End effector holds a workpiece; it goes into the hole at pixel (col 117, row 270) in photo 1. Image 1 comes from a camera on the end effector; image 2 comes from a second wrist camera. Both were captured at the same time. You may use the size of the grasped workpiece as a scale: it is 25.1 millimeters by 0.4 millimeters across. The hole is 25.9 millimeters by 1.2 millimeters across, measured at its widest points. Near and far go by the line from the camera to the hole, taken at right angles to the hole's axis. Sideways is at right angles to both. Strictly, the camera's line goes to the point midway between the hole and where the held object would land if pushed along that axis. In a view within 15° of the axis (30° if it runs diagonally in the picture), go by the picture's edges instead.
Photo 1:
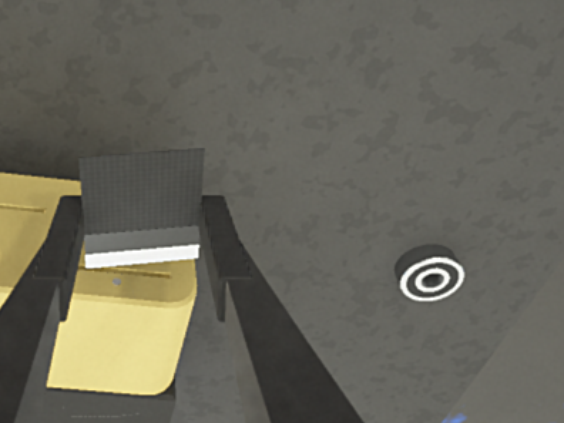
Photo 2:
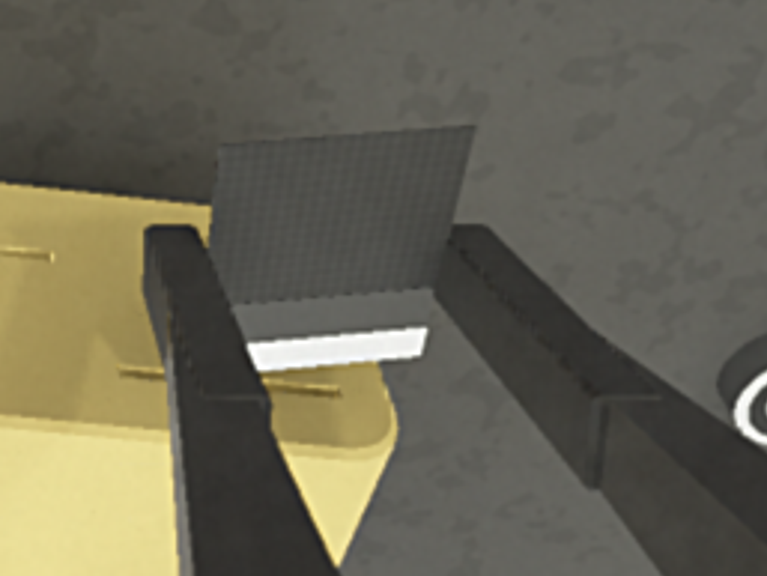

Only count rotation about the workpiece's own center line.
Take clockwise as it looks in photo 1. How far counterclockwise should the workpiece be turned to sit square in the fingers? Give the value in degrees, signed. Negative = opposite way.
-7

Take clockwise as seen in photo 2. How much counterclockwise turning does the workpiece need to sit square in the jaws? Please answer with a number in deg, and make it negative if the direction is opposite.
-7

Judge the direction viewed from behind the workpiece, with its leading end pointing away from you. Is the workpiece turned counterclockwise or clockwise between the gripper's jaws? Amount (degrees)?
7° counterclockwise

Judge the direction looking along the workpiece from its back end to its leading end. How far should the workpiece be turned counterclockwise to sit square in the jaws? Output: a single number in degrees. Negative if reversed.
-7
